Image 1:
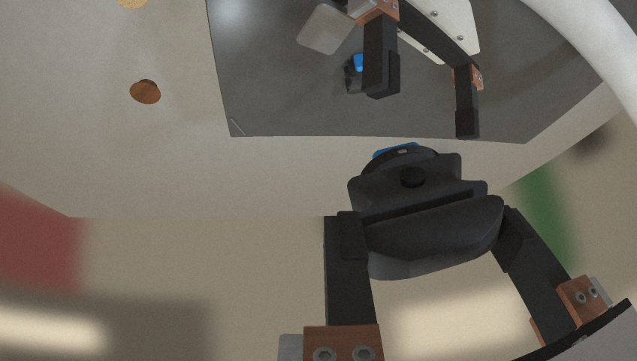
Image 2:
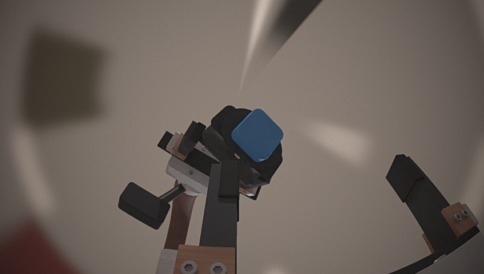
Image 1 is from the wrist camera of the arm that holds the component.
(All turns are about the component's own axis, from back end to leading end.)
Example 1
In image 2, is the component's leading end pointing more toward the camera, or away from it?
toward

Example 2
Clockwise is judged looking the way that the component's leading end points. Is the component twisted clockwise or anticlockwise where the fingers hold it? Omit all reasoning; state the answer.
anticlockwise

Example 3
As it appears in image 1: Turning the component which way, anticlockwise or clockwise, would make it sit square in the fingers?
clockwise

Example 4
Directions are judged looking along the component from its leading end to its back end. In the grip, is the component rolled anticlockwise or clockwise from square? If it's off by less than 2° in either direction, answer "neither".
clockwise
